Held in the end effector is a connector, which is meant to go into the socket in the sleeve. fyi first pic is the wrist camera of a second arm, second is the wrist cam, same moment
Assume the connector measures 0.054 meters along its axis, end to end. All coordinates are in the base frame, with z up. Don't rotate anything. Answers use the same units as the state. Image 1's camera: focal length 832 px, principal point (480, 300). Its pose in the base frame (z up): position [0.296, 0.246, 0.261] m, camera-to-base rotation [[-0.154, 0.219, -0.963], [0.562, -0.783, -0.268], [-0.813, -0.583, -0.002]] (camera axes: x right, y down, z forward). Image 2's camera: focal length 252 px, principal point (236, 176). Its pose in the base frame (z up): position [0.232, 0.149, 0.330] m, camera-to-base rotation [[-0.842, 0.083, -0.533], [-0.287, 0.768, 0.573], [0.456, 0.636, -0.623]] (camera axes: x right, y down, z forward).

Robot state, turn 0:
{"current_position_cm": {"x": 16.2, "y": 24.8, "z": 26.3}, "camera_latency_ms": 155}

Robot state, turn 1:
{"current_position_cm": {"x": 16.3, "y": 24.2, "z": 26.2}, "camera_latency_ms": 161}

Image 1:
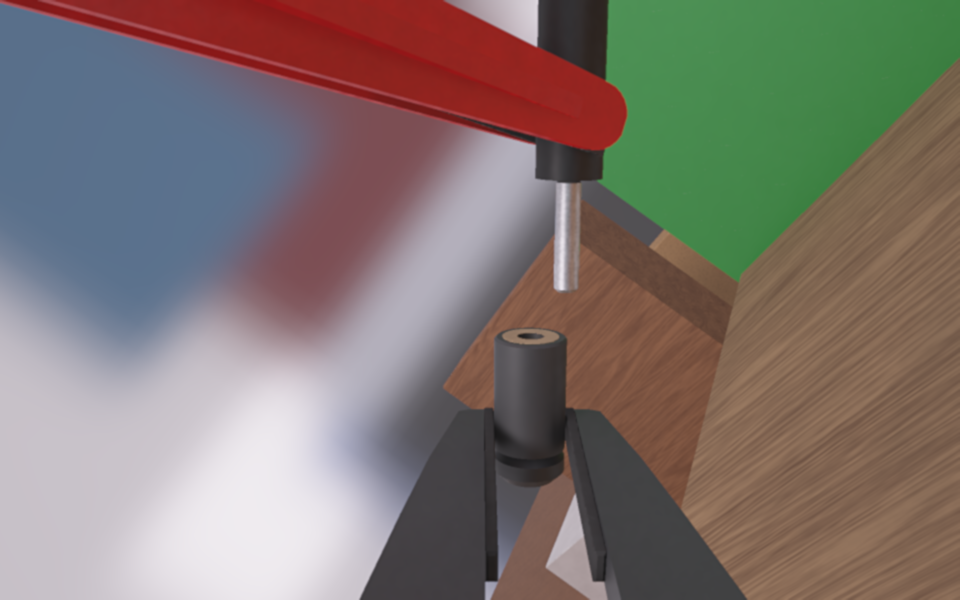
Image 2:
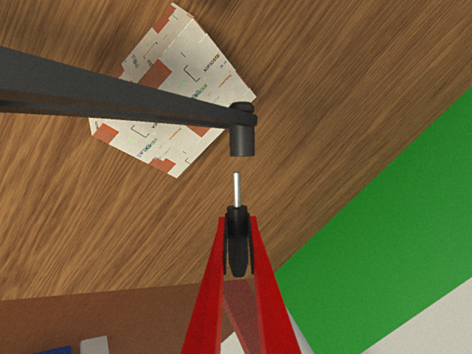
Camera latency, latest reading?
161 ms
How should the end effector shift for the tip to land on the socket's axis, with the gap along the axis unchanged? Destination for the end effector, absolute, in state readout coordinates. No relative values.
{"x": 16.3, "y": 23.9, "z": 26.7}
